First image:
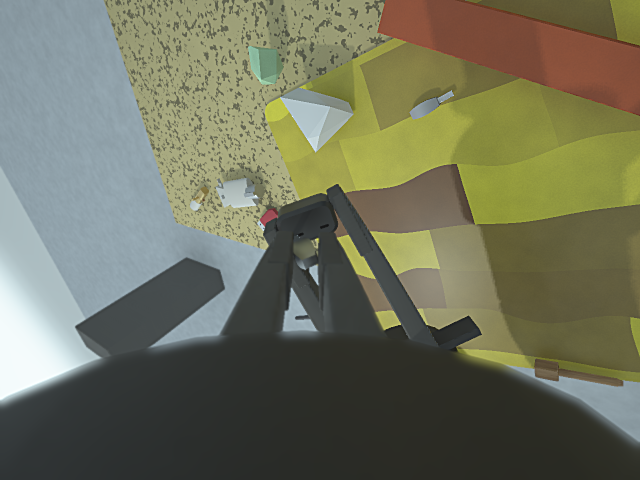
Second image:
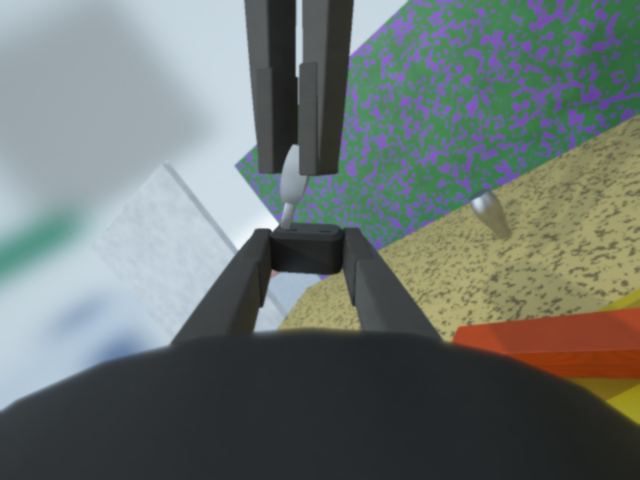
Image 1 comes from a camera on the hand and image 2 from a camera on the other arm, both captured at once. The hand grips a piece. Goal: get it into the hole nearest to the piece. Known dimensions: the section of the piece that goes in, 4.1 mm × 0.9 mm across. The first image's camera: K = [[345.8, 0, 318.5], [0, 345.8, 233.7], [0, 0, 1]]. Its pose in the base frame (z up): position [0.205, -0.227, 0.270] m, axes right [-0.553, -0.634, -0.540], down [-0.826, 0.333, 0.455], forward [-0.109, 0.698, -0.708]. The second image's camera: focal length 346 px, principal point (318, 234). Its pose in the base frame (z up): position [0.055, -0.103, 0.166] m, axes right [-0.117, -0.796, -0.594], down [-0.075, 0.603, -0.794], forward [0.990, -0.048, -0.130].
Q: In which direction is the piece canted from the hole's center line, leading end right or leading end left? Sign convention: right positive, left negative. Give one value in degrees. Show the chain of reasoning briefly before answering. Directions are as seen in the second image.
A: Leading end at (285, 228)
20 mm back along its center line: (295, 179)
If it were straight, that would be at (284, 178)
The difference has a component of 11.2 px right
At about 2.66 px/mm, that's 11.2 / 2.66 = 4.2 mm
Its rear end leans asin(4.2 / 20) = 12° that way, so its leading end points left
Answer: -12

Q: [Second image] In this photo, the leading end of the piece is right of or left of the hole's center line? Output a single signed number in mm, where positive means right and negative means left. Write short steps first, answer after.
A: Leading end at (285, 228), hole at (291, 230)
Gap along the axis ≈ 0.5 mm
Pushed straight in, it lands at (285, 229)
Its miss has a component of 6.3 px left
Scale that way ≈ 2.53 px/mm
Offset = 6.3 / 2.53 = 2.5 mm
Answer: -2.5

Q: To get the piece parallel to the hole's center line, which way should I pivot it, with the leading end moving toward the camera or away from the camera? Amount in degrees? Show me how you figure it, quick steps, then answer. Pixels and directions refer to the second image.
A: If it were straight, the piece would be seen about 73° from end-on
It's seen about 70° from end-on
Its rear end leans 73 - 70 = 3° toward the camera, so its leading end points away from the camera
Answer: 3° toward
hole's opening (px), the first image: (299, 235)
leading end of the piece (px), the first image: (294, 237)
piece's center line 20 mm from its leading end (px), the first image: (303, 251)
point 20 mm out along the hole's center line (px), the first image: (299, 252)
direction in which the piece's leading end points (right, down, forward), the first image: [-0.27, -0.30, 0.92]
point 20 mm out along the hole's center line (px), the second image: (290, 179)
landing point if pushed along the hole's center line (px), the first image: (294, 236)

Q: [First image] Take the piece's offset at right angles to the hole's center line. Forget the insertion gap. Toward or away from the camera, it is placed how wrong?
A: Too far away from the camera
